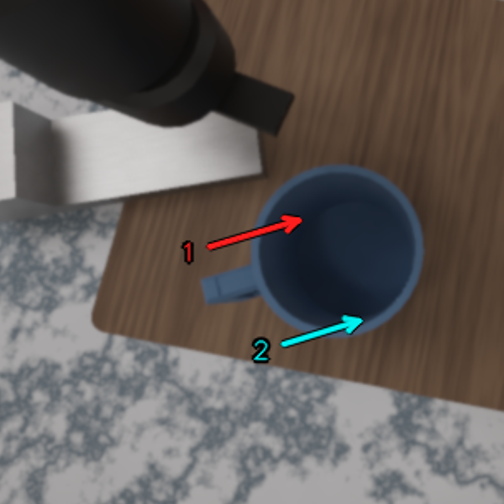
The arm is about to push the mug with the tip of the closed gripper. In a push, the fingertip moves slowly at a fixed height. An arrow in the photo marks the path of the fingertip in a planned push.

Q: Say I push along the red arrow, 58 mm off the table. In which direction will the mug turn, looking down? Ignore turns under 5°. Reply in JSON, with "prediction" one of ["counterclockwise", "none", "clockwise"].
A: {"prediction": "clockwise"}
